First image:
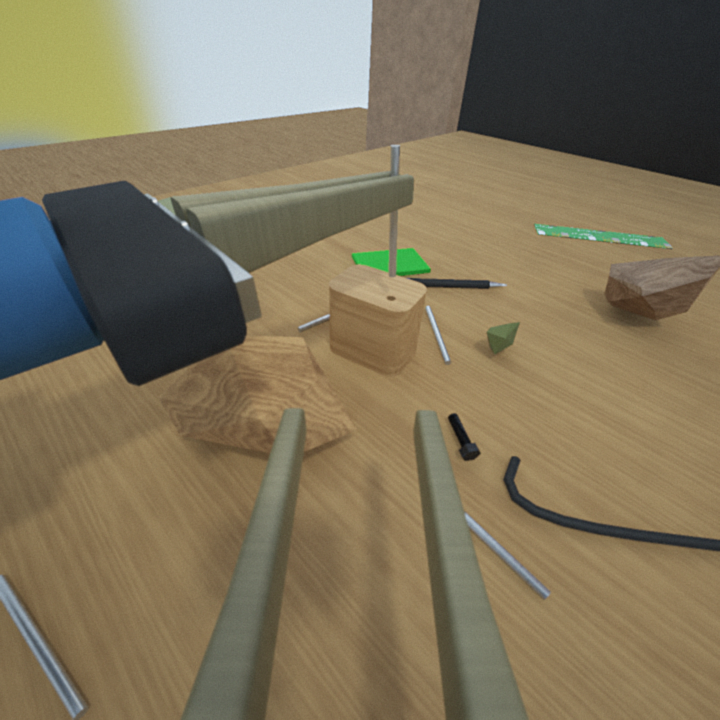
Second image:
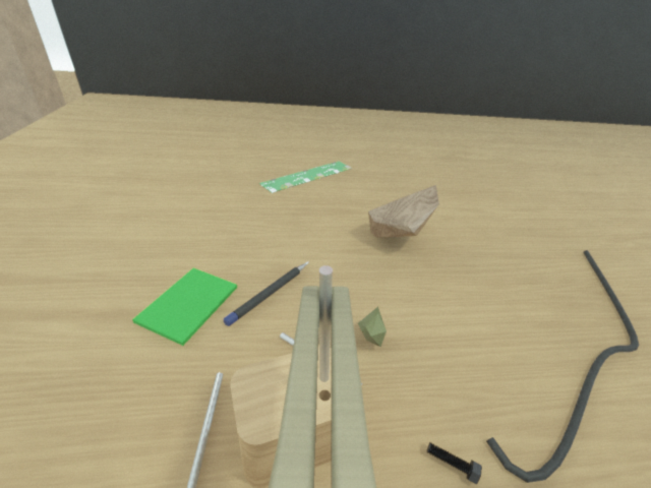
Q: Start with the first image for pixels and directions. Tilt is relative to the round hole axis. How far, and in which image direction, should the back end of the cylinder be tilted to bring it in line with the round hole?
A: 4° to the right
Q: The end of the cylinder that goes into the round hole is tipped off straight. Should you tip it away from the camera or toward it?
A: away
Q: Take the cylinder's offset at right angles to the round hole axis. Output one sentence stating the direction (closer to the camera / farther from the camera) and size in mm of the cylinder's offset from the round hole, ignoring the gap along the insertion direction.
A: The cylinder is 1.3 mm farther from the camera.
